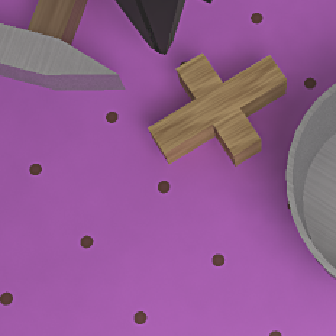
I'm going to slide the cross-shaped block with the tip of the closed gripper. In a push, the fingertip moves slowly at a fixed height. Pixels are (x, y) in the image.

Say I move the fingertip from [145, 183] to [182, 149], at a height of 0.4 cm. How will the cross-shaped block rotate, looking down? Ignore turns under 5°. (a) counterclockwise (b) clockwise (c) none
c
